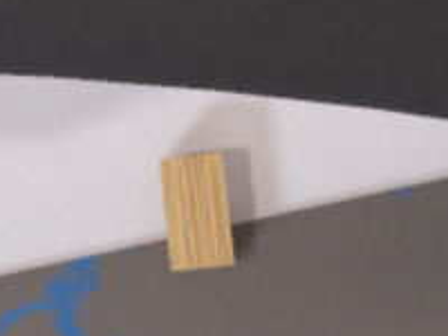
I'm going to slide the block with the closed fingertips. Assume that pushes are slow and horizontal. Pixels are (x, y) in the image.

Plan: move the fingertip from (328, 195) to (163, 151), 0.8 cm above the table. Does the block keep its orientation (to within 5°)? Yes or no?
No
